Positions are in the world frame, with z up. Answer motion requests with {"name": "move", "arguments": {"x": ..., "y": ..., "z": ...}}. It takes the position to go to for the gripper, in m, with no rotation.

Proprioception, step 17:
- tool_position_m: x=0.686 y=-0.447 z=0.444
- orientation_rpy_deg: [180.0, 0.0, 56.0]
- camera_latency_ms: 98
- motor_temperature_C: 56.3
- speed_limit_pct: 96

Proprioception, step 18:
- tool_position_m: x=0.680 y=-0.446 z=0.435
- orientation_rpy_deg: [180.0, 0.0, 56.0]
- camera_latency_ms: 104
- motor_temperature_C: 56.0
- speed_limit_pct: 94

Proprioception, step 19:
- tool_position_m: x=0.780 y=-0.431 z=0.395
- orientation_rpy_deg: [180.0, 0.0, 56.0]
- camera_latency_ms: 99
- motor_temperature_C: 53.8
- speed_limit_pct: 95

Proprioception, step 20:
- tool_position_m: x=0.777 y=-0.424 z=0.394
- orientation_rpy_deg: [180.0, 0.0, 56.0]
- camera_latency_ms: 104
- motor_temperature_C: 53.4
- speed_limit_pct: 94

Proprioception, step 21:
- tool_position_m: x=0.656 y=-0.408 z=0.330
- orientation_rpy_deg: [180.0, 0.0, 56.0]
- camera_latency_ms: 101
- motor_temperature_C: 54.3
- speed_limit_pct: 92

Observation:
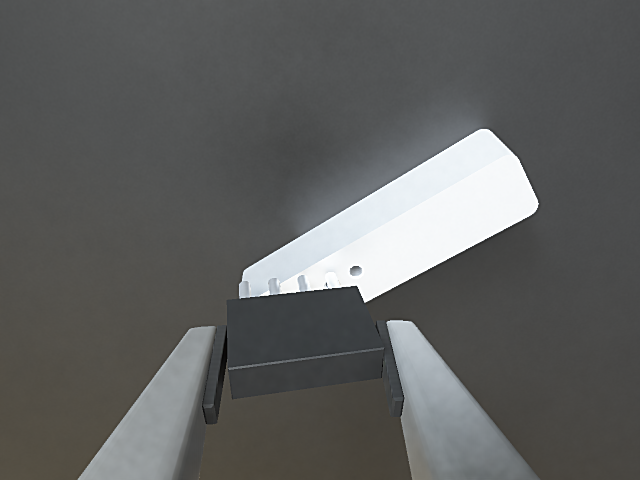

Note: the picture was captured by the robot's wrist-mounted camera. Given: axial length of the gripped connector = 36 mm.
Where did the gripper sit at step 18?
x=0.680 y=-0.446 z=0.435
